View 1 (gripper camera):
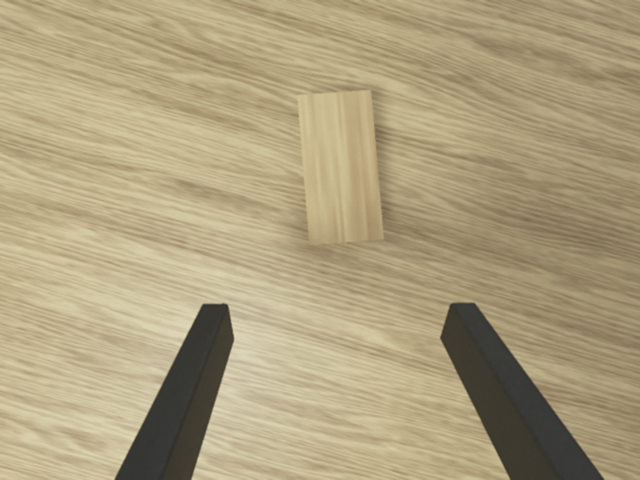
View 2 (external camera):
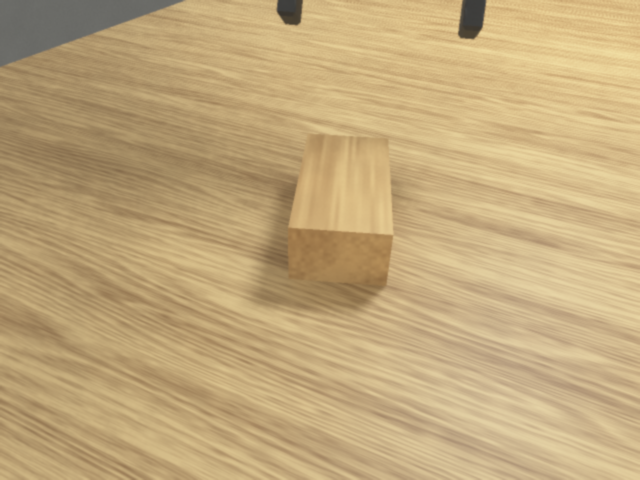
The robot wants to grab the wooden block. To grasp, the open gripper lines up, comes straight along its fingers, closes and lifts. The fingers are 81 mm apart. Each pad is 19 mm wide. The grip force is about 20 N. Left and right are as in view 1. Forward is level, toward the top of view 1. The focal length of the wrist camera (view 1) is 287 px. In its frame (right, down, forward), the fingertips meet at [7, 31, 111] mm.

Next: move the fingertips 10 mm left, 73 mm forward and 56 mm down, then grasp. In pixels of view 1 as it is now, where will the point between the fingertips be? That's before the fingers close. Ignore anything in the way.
[312, 168]

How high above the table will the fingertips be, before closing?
17 mm

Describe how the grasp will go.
It's held firmly, and lifts cleanly.

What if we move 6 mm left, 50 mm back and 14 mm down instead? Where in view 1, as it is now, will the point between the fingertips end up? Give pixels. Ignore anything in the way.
[322, 427]

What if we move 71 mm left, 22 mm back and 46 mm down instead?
[199, 339]

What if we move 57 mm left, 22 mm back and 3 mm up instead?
[184, 382]

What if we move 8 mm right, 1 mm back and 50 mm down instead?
[345, 298]

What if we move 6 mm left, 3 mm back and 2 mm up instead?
[324, 329]

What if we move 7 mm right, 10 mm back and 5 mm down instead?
[353, 340]

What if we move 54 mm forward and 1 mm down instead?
[338, 179]

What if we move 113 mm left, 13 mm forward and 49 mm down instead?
[124, 273]
